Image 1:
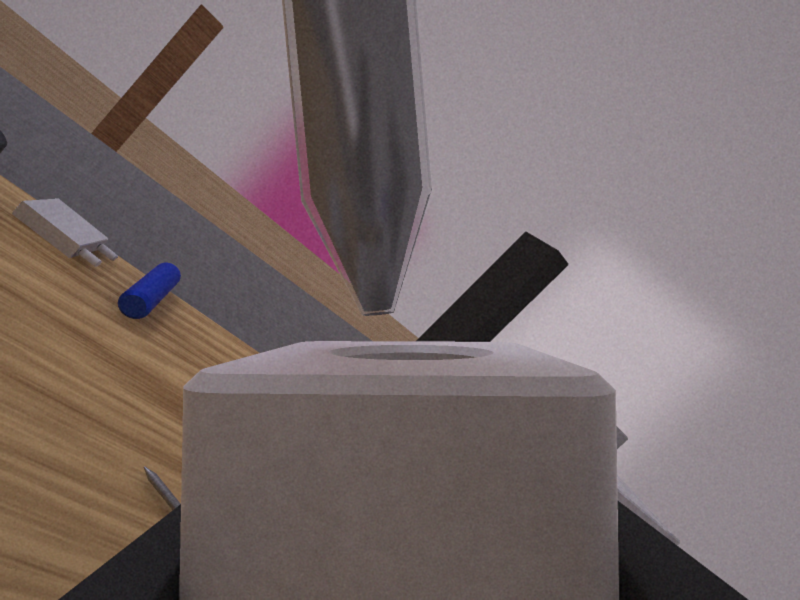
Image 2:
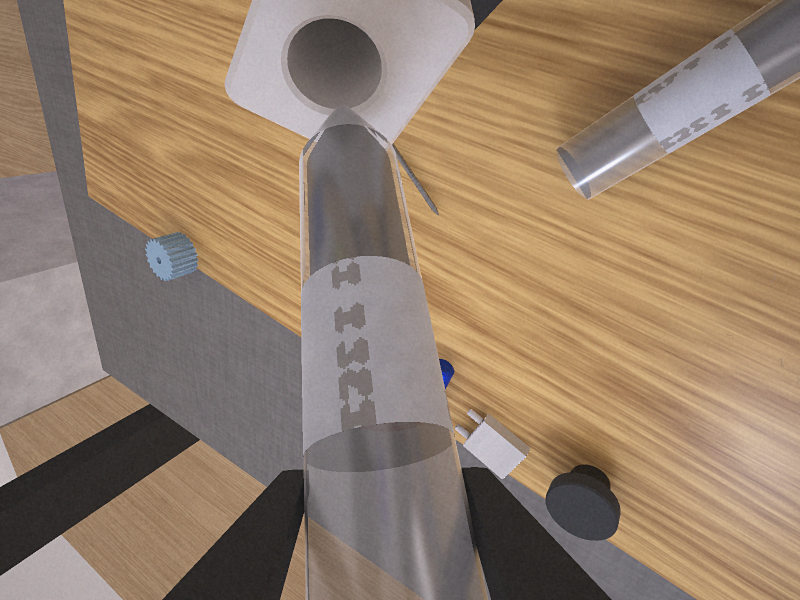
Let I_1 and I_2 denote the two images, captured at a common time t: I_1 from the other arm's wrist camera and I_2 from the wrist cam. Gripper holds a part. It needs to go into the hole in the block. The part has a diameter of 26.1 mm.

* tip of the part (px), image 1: (378, 313)
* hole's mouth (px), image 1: (410, 351)
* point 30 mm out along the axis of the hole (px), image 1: (411, 190)
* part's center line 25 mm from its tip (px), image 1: (366, 189)
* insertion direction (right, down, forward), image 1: [0.00, 1.00, -0.04]
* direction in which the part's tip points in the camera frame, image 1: [0.09, 1.00, 0.04]
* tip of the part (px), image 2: (343, 115)
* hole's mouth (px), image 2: (334, 70)
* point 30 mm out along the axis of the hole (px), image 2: (327, 137)
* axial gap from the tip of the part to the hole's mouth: 6.8 mm
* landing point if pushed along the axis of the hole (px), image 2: (344, 101)
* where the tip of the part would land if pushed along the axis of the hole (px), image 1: (377, 347)
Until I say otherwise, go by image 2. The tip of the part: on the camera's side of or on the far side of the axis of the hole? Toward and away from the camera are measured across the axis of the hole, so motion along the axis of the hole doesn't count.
far side
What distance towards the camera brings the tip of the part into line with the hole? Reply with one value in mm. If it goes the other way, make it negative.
+9.4
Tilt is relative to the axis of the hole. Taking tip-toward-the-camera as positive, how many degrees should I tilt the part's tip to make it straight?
3 degrees
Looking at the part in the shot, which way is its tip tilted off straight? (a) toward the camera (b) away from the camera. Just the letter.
b
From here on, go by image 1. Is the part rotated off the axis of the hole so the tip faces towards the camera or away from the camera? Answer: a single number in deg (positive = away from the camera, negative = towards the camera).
+5
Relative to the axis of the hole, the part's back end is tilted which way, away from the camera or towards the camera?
towards
